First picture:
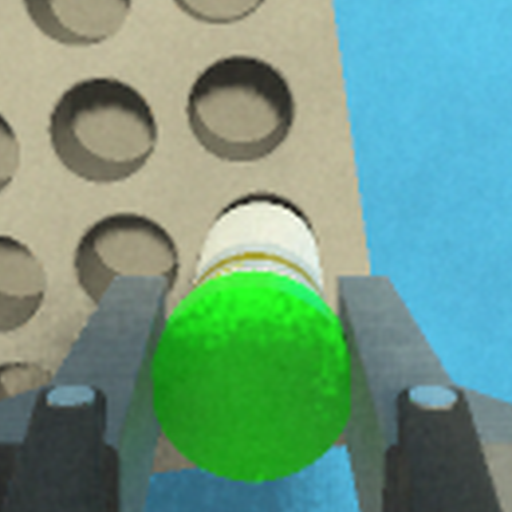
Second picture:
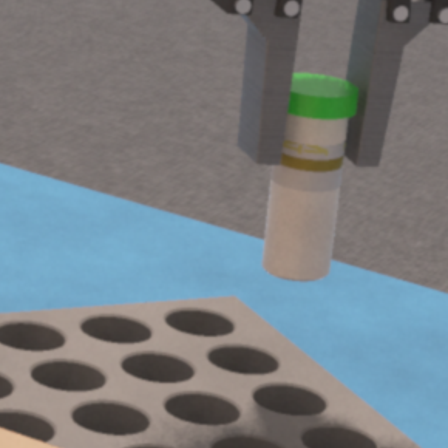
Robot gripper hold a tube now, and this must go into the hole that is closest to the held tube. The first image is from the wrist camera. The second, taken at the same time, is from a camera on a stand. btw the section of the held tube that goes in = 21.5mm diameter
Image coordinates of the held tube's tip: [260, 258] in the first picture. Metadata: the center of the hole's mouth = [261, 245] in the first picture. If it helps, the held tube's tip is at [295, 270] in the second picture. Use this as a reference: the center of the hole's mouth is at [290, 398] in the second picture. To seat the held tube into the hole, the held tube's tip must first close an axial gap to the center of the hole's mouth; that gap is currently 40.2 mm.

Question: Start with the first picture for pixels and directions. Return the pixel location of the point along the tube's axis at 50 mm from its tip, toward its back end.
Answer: [253, 356]
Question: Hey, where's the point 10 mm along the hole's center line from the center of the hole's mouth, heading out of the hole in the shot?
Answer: [262, 258]
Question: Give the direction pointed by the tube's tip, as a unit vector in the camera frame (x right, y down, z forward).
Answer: [0.03, -0.14, 0.99]
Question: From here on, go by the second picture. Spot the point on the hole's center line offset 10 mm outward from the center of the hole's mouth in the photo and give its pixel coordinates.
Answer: [294, 370]
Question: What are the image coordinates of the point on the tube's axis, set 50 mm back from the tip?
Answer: [312, 117]
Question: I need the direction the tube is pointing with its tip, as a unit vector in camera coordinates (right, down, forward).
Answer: [-0.11, 0.92, 0.38]
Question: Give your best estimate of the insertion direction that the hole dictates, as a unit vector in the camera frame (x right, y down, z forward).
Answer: [-0.15, 0.91, 0.39]
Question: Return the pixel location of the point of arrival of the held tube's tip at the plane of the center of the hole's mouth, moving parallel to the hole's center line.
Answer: [277, 386]
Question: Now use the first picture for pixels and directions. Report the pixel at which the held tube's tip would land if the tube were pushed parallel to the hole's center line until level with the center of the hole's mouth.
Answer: [258, 206]
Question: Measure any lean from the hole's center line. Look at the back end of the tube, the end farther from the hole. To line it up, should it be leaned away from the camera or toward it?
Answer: Away
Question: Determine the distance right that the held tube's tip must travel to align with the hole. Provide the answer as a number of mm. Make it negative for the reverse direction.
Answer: 0.4
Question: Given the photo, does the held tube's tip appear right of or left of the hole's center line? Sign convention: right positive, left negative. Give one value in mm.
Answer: -0.4
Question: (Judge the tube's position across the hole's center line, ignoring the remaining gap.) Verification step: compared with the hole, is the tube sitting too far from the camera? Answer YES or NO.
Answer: NO
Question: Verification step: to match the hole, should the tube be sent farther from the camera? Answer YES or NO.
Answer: YES
